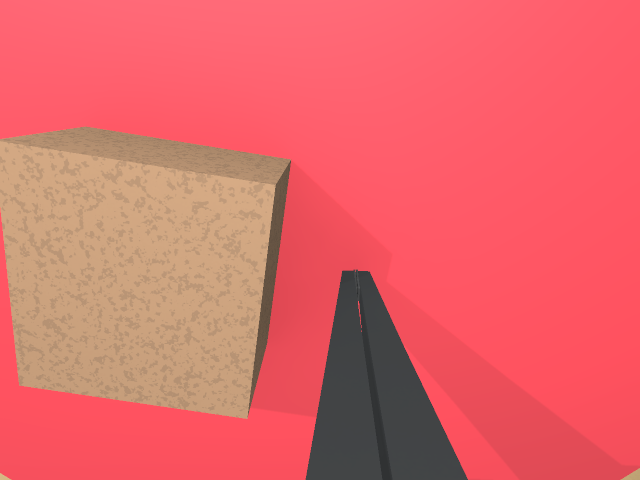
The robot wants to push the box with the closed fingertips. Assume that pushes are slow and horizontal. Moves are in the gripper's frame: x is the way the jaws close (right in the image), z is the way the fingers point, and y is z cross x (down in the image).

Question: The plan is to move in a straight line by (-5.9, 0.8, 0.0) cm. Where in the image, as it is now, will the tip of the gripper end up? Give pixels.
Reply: (203, 289)

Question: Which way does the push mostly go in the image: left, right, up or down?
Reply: left

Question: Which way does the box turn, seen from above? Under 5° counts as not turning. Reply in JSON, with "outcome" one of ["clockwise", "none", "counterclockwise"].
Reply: {"outcome": "clockwise"}
